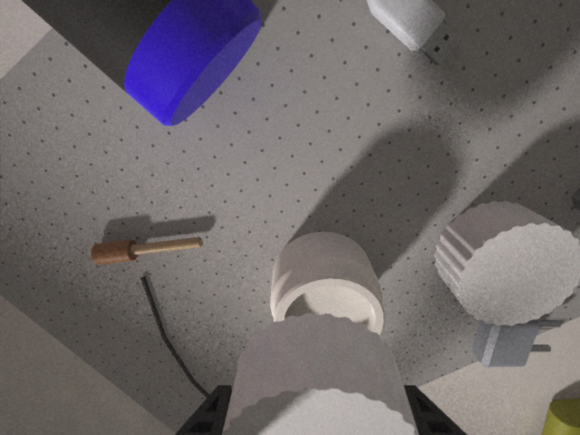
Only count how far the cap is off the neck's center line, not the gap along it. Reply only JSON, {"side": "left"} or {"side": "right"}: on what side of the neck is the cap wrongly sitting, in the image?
{"side": "left"}
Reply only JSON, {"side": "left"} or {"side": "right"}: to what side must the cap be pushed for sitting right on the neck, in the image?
{"side": "right"}
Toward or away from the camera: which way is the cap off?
Toward the camera
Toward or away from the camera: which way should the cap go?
Away from the camera
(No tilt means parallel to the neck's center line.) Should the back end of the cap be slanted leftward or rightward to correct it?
It should be slanted rightward.
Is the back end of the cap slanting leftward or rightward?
It slants leftward.
